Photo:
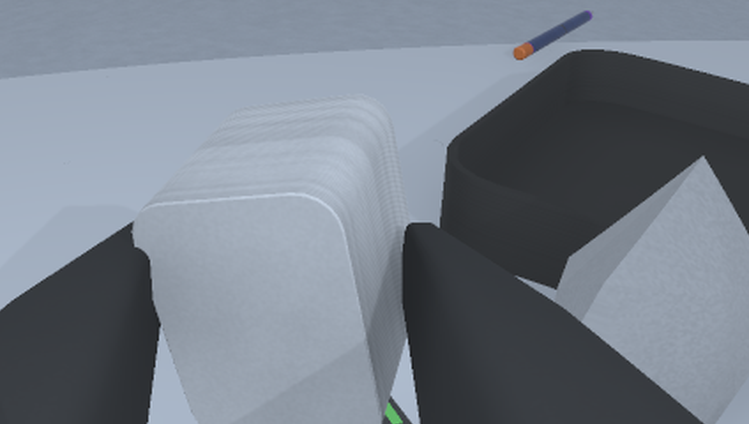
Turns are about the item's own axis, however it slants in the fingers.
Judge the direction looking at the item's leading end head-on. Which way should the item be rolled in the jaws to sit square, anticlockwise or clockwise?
Anticlockwise

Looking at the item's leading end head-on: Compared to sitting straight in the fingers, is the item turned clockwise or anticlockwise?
Clockwise

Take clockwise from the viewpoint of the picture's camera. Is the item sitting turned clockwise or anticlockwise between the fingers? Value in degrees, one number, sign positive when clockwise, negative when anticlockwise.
-14
